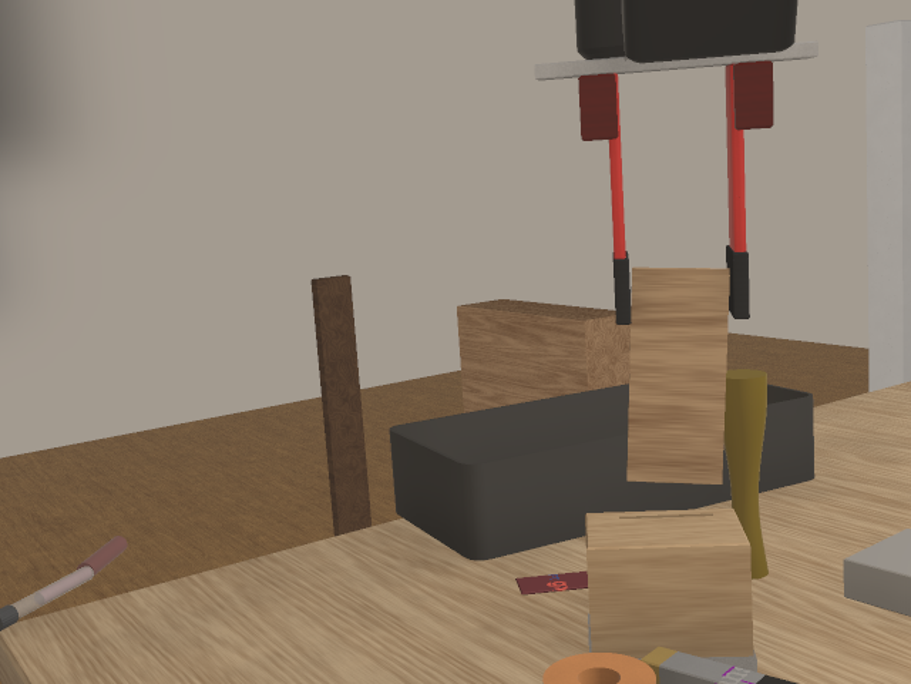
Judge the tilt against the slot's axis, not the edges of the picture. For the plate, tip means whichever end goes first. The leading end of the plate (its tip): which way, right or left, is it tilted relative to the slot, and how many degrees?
Left, 4°
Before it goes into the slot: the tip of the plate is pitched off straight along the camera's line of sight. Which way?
Toward the lens
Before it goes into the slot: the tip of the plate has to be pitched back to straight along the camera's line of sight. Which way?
Away from the lens
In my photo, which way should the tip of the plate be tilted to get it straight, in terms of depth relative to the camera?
Away from the camera
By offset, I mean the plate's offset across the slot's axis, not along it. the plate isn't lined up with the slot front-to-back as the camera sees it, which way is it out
forward, toward the camera
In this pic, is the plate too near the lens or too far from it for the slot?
Too near
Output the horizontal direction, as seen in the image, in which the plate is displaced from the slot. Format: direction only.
right
